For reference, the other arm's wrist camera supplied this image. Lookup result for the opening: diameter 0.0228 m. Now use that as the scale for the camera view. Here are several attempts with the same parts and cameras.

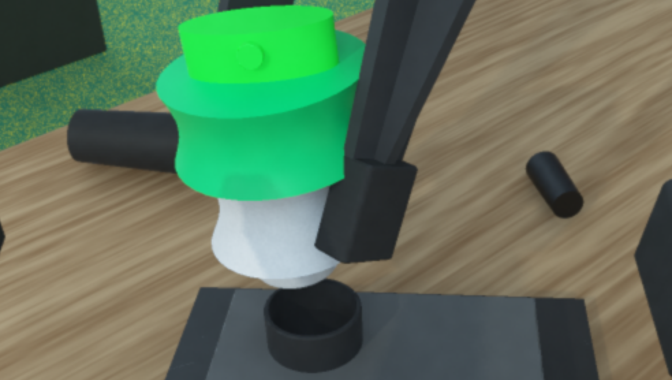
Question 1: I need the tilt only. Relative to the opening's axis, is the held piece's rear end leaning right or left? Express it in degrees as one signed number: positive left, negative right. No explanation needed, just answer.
4
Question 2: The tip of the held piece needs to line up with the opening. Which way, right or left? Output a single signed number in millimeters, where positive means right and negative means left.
3
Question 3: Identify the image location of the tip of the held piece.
x=296, y=263
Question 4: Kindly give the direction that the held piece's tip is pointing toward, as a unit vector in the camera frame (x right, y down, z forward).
[0.13, 0.83, 0.55]

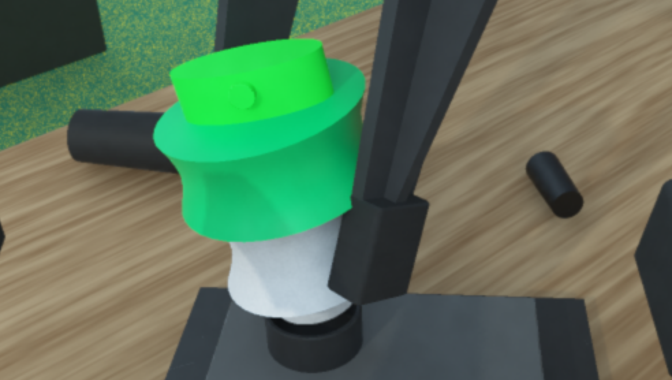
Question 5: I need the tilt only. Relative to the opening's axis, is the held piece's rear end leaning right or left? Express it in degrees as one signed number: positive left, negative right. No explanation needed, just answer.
10
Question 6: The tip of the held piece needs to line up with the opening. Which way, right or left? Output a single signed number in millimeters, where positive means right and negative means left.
-1
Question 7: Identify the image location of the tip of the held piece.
x=316, y=296
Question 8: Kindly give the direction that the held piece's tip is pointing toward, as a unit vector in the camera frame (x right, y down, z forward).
[0.24, 0.82, 0.52]
